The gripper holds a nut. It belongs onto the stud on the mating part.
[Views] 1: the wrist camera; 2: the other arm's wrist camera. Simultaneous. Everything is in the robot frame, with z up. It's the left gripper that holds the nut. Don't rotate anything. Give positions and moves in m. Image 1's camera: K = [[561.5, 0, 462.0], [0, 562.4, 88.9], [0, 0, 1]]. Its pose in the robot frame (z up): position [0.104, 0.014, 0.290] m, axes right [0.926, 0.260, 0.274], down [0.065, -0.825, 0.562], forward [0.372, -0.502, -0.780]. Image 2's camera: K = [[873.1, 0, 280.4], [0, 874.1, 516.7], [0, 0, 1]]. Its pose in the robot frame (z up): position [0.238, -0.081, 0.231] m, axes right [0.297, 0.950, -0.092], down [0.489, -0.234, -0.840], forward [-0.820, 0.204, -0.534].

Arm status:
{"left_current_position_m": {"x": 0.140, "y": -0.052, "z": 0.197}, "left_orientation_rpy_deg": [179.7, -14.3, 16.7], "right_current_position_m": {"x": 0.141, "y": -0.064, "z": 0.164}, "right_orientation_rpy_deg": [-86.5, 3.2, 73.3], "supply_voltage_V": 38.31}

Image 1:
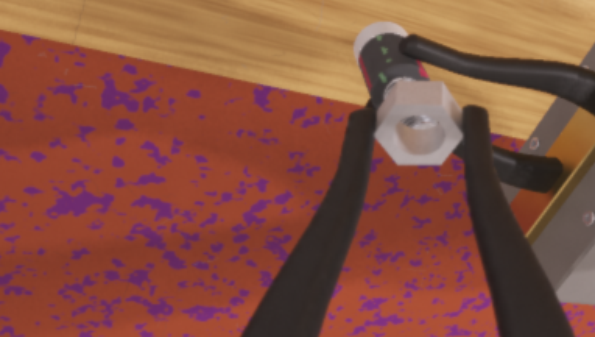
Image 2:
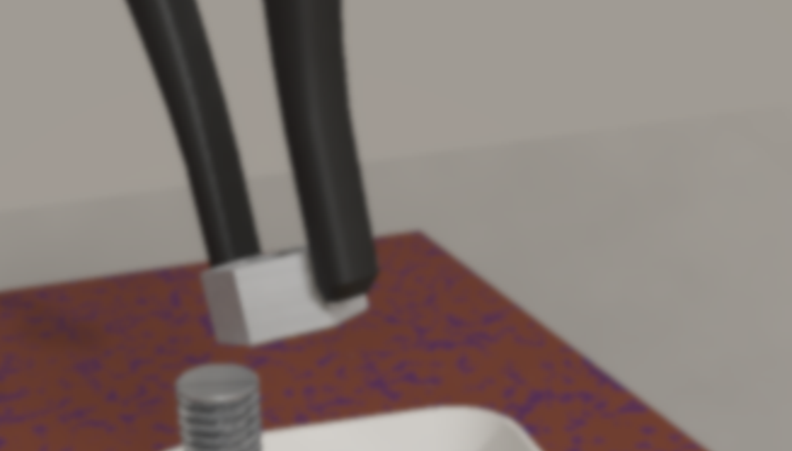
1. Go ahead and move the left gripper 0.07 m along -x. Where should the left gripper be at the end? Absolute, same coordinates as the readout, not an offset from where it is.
{"x": 0.070, "y": -0.052, "z": 0.197}
